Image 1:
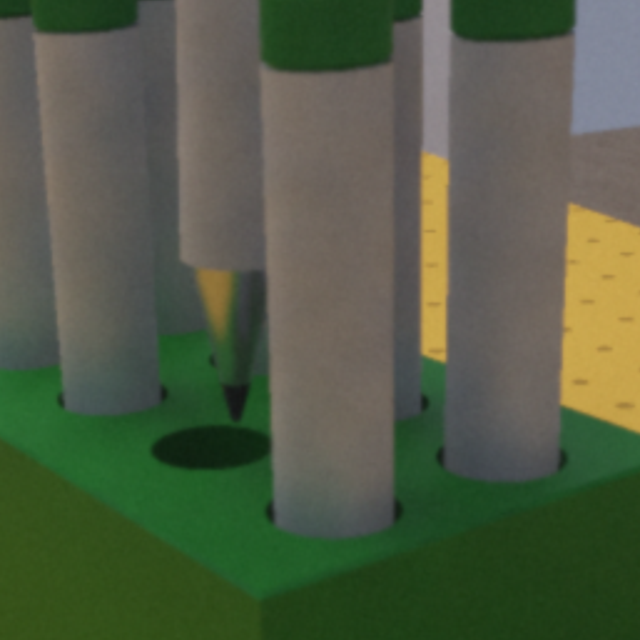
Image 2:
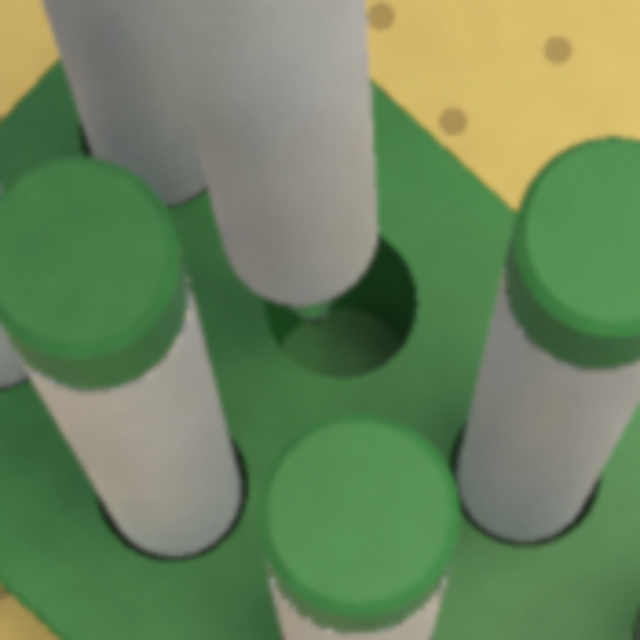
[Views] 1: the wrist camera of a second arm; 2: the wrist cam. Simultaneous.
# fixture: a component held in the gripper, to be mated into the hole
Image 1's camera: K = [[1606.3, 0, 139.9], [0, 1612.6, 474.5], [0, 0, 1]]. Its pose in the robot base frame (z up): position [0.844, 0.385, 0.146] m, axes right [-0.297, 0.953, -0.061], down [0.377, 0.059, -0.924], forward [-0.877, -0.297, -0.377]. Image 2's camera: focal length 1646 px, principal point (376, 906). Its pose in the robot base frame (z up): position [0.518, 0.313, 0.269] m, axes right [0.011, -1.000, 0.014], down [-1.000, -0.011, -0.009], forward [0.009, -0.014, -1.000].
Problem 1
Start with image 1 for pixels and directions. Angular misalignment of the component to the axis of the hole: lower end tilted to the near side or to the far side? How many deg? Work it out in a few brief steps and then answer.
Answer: If it were straight, the component would be seen about 70° from end-on
It's seen about 69° from end-on
Its top leans 70 - 69 = 1° to the near side, so its lower end points to the far side
Answer: 1° to the far side
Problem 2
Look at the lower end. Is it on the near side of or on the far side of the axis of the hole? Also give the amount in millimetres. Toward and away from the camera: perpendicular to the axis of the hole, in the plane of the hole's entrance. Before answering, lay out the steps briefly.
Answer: Image 1: lower end at (236, 420), hole at (212, 447)
Image 2: lower end at (314, 318), hole at (341, 301)
Let g be the gap along the axis, d the offset away from image 1's camera, and s the offset to the right in image 1
s ≈ 4.2 mm
In image 1 it looks 4.3 mm out along the axis: 0.93 g + 0.36 d = 4.3
In image 2 it looks -2.0 mm out along the axis: 0.35 g - 0.91 d - 0.22 s = -2.0
Solving: g = 3.6 mm, d = 2.6 mm
Answer: 2.6 mm to the far side
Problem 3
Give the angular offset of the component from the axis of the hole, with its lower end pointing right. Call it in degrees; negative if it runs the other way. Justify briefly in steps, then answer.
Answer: Lower end at (236, 420)
50 mm back along its center line: (235, 119)
If it were straight, that would be at (223, 119)
The difference has a component of 11.3 px right
At about 6.41 px/mm, that's 11.3 / 6.41 = 1.8 mm
Its top leans asin(1.8 / 50) = 2° that way, so its lower end points left
Answer: -2
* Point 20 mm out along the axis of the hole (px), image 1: (206, 332)
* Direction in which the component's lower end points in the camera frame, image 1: [0.03, 0.92, 0.39]
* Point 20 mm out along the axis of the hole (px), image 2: (339, 239)
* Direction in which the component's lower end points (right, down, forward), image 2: [0.02, 0.01, 1.00]
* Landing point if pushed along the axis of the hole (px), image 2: (315, 328)
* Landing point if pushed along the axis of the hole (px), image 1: (236, 440)
